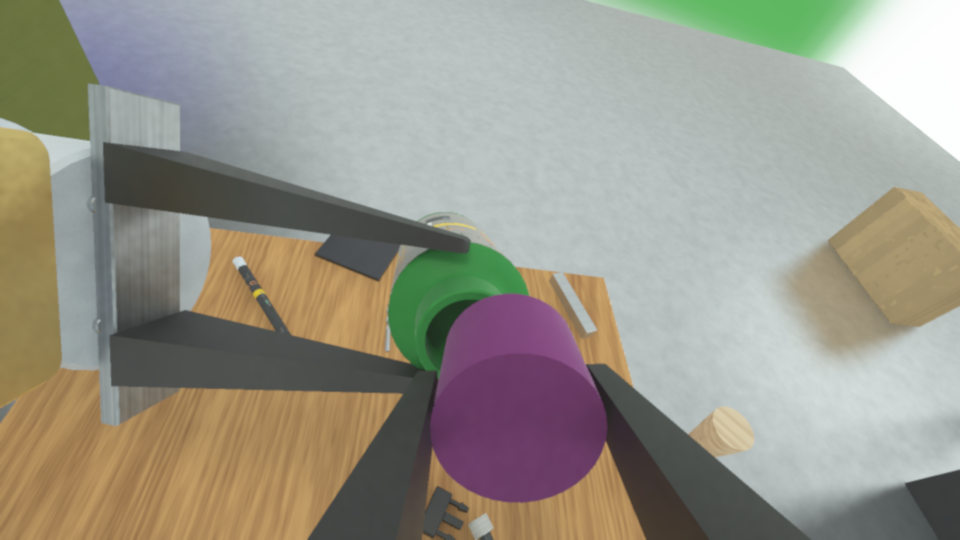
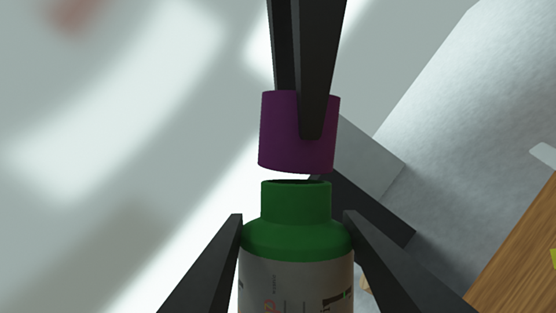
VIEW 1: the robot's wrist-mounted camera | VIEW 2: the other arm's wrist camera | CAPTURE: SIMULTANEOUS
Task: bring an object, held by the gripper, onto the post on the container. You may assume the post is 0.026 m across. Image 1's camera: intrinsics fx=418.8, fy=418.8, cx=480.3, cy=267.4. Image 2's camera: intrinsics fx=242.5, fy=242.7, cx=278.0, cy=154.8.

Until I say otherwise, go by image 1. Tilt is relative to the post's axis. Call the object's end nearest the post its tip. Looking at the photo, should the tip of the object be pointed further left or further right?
It should be pointed further left.
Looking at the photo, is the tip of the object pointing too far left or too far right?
It's pointing too far right.
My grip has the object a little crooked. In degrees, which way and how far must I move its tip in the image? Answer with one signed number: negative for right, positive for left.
9°
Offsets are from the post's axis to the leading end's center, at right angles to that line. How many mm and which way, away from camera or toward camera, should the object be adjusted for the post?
4.6 mm toward the camera.
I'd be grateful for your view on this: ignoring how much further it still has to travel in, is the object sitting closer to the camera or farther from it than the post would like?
farther
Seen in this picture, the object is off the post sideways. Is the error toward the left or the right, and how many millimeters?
Toward the right, 8.2 mm
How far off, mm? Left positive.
-8.2 mm
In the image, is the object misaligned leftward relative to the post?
No
